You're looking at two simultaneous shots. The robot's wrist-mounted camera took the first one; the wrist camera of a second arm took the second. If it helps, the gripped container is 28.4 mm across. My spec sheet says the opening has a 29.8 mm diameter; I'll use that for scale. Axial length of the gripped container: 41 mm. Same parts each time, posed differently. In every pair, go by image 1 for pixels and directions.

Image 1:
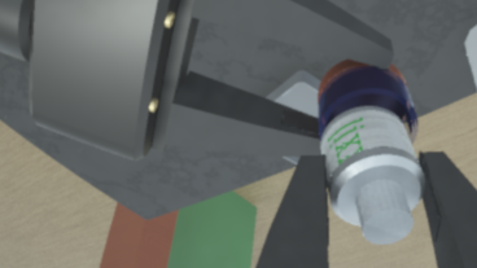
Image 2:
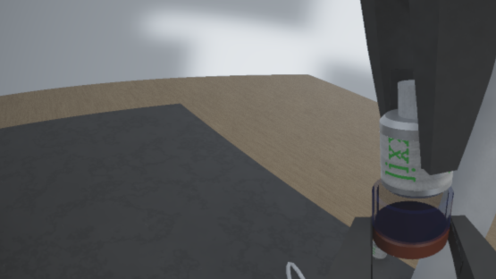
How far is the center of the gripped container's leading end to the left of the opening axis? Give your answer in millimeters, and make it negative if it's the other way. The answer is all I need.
2.6
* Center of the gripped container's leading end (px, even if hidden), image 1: [362, 138]
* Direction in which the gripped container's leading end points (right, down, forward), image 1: [-0.10, -0.46, 0.88]

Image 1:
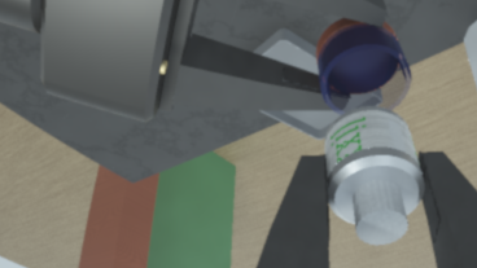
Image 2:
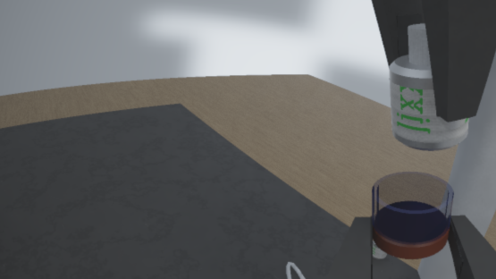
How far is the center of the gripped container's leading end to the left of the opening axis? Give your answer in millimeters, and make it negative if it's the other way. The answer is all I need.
4.6
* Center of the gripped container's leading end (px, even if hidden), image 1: [367, 138]
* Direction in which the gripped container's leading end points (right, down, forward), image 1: [-0.02, -0.47, 0.88]

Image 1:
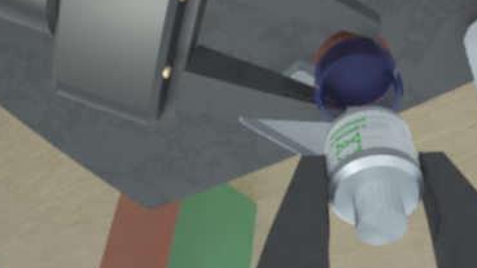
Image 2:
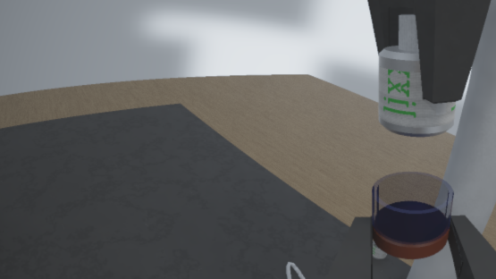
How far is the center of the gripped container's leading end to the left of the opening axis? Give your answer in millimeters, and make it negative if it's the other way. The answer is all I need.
0.0
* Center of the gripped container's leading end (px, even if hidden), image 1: [367, 138]
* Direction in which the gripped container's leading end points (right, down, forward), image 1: [-0.02, -0.47, 0.88]

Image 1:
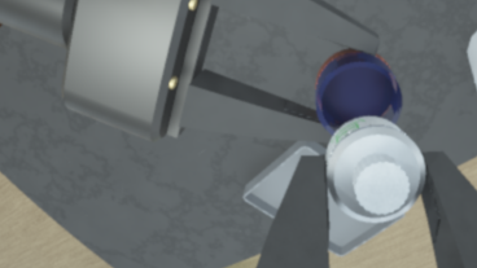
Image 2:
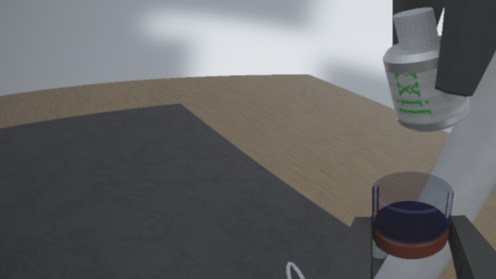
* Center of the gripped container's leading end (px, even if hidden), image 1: [368, 157]
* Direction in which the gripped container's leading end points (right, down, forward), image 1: [0.00, -0.01, 1.00]

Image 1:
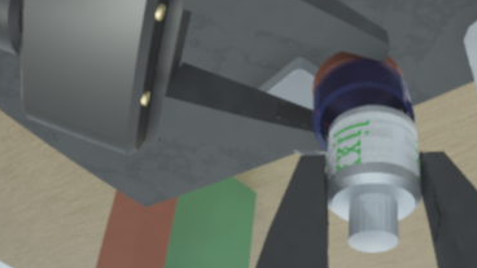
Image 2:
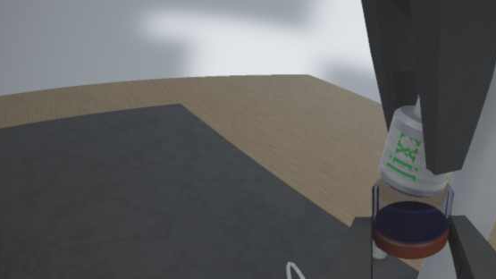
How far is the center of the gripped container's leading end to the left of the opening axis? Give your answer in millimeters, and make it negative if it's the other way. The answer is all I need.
-2.4
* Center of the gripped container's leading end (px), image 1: [372, 130]
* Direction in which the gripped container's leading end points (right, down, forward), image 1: [0.06, -0.68, 0.73]
